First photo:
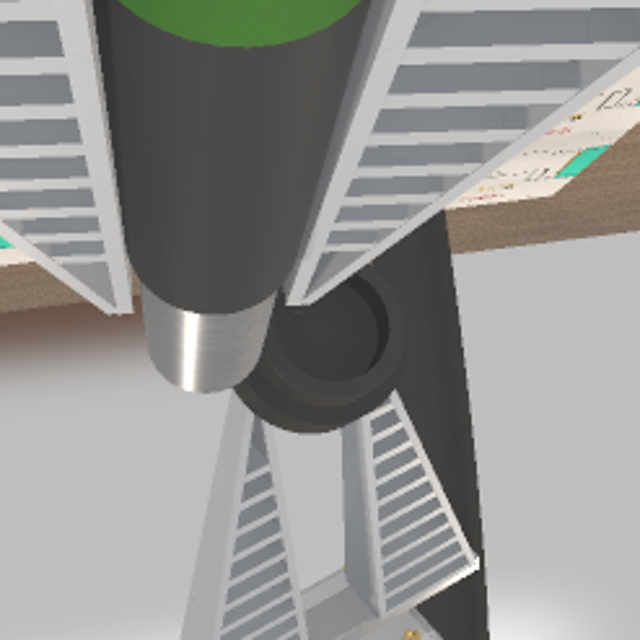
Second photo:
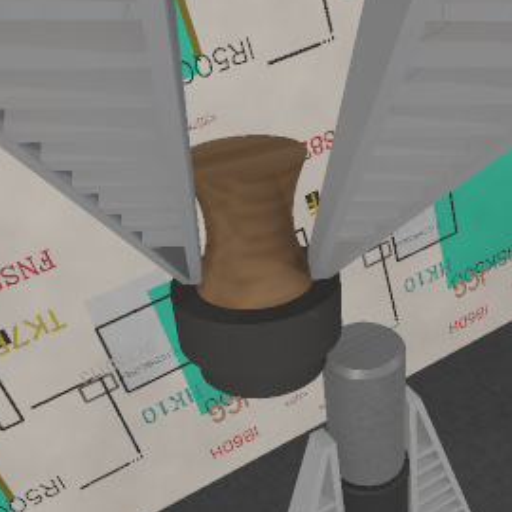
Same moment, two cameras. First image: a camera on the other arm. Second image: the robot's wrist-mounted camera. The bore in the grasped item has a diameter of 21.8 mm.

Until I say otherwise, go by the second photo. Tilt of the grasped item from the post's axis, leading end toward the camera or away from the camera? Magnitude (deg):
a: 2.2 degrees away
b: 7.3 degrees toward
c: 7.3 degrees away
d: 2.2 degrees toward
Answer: b

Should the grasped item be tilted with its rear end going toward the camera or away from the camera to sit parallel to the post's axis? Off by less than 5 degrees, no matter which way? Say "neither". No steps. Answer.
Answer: toward

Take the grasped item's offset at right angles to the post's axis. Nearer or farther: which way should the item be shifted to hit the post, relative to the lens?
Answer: Farther

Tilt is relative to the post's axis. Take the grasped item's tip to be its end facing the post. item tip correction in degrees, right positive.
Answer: 2.2

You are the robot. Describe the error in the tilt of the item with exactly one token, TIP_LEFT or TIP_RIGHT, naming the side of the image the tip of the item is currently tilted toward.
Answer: TIP_LEFT
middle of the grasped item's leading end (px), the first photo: x=332, y=323
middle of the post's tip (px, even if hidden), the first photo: x=204, y=340
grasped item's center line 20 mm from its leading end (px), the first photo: x=307, y=348
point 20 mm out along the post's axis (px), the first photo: x=201, y=373
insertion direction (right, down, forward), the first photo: [0.06, -0.30, -0.95]
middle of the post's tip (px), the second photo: x=362, y=345
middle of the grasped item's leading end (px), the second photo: x=263, y=359
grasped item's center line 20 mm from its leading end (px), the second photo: x=255, y=280
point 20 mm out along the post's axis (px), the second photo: x=360, y=276
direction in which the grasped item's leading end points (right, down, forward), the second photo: [0.06, 0.85, 0.53]
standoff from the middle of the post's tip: 5 mm
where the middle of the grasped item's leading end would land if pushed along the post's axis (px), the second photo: x=266, y=377
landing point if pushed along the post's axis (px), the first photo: x=337, y=312

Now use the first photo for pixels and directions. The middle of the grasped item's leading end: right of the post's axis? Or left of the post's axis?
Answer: right

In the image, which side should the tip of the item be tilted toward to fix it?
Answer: Left

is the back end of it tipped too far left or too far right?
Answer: left
